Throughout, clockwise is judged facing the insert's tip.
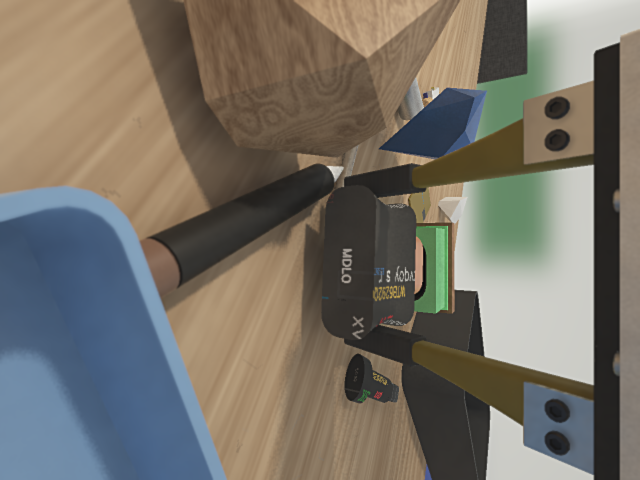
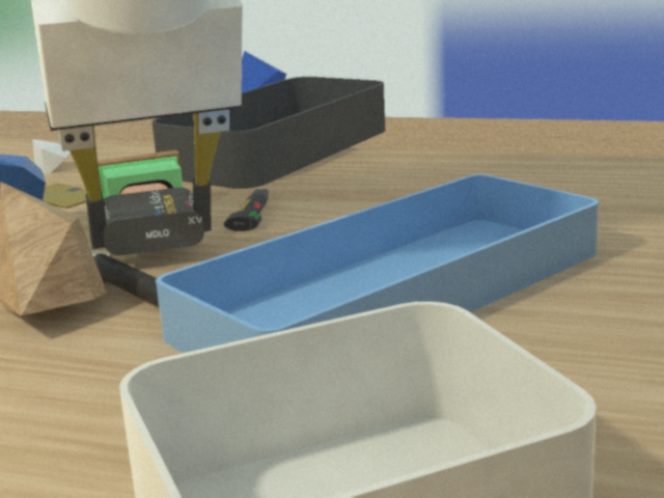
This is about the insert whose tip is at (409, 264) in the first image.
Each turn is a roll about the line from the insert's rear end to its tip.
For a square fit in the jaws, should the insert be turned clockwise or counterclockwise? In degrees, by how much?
counterclockwise, 0.2 deg
